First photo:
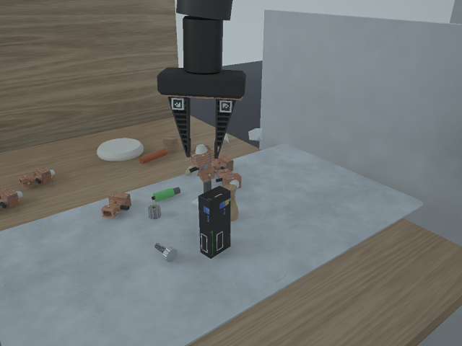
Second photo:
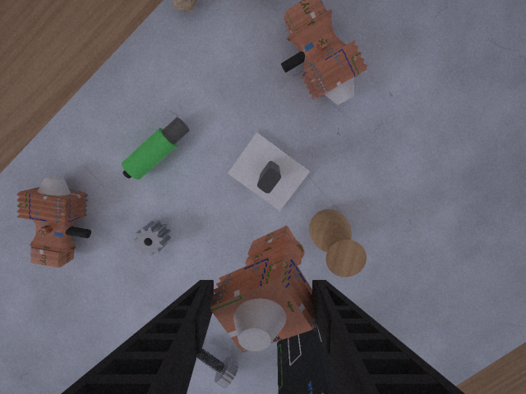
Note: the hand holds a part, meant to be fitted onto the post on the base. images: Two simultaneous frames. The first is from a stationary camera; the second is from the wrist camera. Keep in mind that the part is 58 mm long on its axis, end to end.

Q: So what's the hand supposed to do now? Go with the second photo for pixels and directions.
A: Tilt the part's back end 8 degrees right and 9 degrees up in the image, pivoting on its leading end. Twist it 24 degrees counterclockwise, as seen from its back end. Shift the part 4 mm left and 29 mm up in the image. Then push it straight on.
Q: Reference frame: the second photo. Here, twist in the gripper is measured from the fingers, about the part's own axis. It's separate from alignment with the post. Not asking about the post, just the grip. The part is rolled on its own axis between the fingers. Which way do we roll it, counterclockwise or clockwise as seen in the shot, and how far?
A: Clockwise, 31°
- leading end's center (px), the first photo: x=207, y=178
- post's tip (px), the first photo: x=207, y=180
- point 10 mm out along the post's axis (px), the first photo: x=207, y=175
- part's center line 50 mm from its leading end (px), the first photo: x=201, y=150
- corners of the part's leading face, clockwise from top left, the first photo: x=199, y=178, x=211, y=173, x=215, y=178, x=203, y=182
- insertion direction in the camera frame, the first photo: [0.00, 0.90, 0.44]
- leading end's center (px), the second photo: x=277, y=246
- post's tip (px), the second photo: x=269, y=180
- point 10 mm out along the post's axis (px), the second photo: x=268, y=184
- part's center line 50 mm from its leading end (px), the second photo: x=258, y=321
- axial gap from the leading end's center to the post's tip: 20 mm
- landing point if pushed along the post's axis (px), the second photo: x=276, y=232
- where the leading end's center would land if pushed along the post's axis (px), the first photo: x=207, y=189
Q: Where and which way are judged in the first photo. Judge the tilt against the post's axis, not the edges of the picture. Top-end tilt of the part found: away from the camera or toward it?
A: The top end is tilted 8° toward the camera.
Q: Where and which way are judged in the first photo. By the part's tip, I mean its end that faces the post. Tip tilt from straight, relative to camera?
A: 8° away from the camera.
